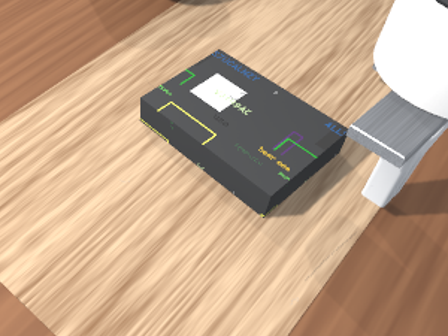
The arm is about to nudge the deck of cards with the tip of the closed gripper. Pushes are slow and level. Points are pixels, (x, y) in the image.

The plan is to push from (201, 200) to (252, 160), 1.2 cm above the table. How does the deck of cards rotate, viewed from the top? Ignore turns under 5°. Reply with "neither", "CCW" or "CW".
CCW
